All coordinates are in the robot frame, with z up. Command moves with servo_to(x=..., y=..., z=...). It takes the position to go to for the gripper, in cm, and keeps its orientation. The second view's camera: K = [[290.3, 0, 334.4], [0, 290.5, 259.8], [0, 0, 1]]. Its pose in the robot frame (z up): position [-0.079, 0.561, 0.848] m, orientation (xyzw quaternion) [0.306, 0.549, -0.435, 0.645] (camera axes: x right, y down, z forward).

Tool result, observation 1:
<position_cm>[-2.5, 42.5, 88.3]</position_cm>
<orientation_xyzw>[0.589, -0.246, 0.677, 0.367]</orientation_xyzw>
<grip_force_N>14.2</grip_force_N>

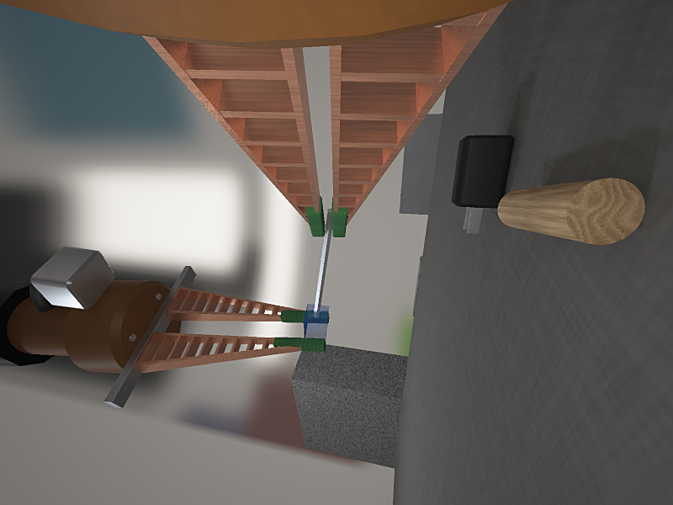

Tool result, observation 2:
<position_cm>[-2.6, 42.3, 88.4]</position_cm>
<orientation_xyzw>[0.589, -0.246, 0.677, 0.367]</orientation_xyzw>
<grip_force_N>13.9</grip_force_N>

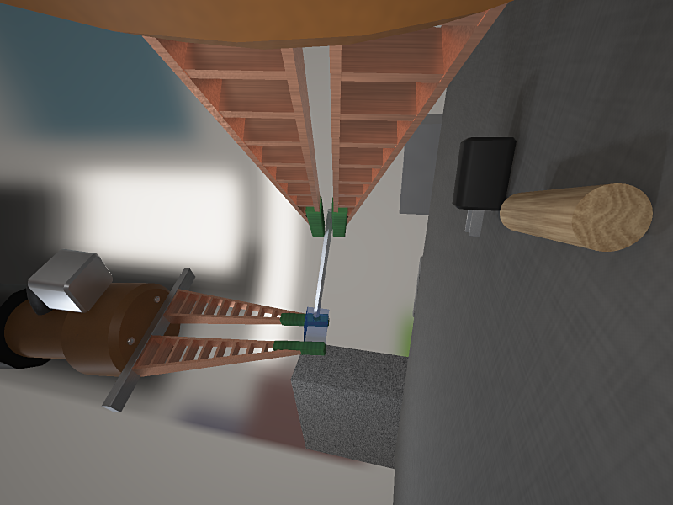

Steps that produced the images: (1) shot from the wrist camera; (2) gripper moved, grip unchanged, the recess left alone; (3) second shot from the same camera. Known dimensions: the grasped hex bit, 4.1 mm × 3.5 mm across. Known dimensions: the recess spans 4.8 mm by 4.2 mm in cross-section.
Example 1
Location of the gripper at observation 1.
[-2.5, 42.5, 88.3]
